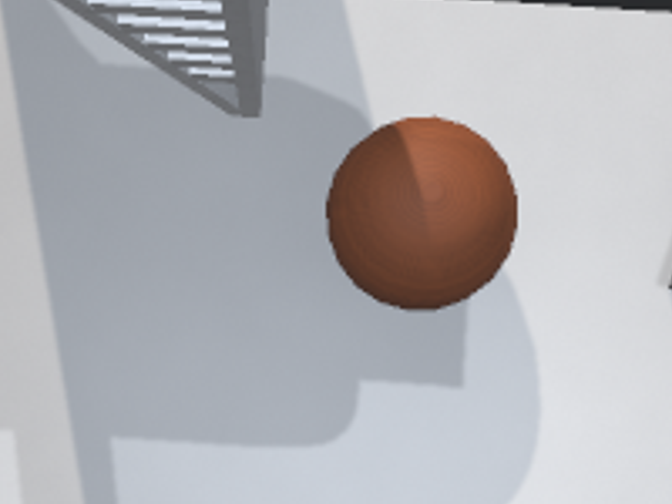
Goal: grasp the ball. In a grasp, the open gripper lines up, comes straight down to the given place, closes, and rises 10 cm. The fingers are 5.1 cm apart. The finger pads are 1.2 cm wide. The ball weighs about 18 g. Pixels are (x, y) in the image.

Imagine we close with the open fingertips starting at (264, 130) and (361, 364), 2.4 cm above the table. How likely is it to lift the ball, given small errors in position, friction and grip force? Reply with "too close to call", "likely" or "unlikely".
unlikely
